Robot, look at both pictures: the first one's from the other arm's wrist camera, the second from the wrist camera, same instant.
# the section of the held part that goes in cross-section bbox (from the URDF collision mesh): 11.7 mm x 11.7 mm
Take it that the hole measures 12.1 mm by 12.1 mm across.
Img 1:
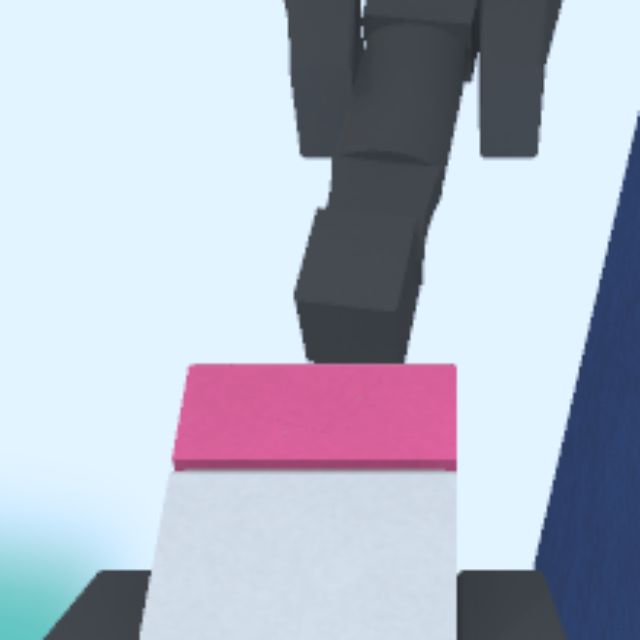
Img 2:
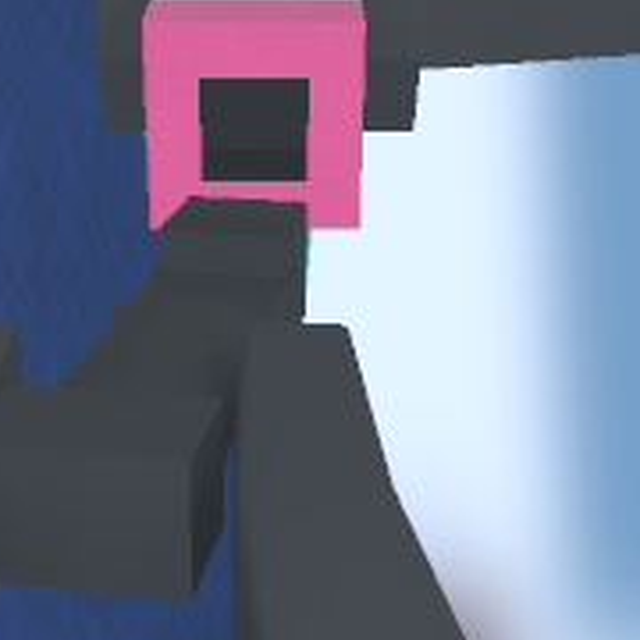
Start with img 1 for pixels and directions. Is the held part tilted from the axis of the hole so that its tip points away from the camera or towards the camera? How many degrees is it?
away, 8.8°
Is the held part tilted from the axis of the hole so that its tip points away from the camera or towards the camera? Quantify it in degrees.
away, 8.8°
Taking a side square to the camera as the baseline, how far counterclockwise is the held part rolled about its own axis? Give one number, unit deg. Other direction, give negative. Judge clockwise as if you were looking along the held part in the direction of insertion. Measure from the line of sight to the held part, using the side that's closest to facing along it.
-13.5
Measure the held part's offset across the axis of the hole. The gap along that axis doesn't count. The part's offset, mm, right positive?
0.7 mm
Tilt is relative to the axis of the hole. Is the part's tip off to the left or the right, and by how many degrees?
The left, 7.5°
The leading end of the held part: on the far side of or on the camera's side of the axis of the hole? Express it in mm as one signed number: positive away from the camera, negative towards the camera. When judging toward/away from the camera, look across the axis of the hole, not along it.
+5.6
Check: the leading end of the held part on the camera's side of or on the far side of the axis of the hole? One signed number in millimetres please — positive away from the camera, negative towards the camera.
+5.6
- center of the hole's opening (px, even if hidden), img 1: x=334, y=448
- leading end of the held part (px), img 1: x=349, y=337
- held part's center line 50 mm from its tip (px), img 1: x=419, y=41
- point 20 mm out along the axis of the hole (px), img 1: x=345, y=308
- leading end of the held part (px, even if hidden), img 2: x=249, y=254
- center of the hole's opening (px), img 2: x=254, y=130
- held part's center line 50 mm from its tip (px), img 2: x=110, y=465
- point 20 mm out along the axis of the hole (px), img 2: x=248, y=196
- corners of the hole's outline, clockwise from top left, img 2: x=198, y=78, x=308, y=78, x=307, y=181, x=201, y=180
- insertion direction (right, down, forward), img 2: [0.00, -0.41, 0.91]
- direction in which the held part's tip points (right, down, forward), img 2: [0.14, -0.28, 0.95]
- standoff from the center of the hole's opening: 21.3 mm
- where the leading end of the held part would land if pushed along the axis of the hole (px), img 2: x=255, y=178
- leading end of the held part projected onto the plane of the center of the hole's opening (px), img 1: x=338, y=483
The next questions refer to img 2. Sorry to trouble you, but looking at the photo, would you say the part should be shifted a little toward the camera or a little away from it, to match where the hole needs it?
toward
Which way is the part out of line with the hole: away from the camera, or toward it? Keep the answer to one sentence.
It is out of line away from the camera.
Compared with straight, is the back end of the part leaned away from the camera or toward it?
Toward the camera
